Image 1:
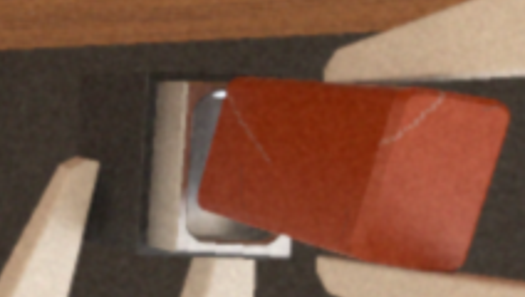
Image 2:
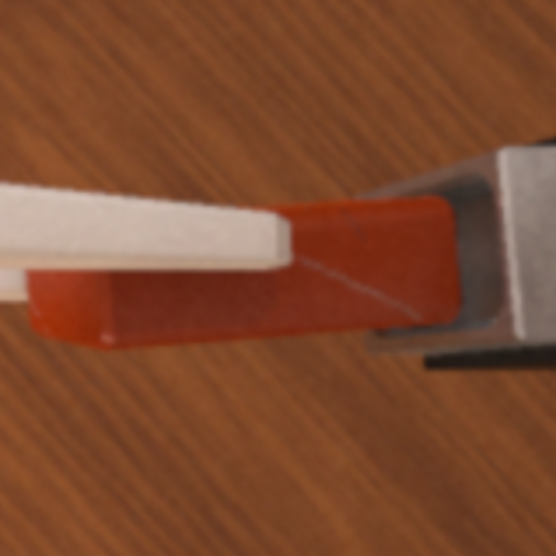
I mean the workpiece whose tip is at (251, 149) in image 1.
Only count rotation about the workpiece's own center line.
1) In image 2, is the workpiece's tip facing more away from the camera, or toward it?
Away

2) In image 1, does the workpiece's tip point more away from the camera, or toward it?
Away

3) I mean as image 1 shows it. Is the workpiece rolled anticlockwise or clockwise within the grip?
Clockwise
